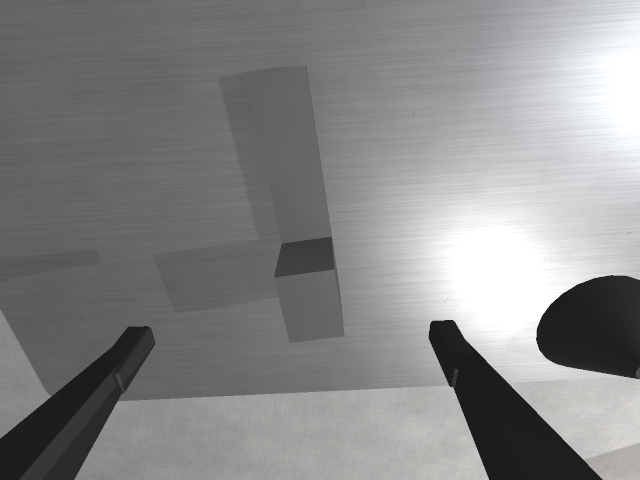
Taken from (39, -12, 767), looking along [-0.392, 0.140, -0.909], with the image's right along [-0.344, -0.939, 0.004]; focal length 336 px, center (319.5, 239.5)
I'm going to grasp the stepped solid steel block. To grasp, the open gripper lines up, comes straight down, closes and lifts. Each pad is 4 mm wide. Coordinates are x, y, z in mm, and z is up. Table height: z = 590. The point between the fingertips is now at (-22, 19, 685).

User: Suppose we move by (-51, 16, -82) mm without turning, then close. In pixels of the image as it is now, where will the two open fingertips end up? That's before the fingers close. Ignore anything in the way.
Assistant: (238, 313) and (379, 310)

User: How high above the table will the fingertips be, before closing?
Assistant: 13 mm

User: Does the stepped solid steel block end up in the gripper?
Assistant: No.
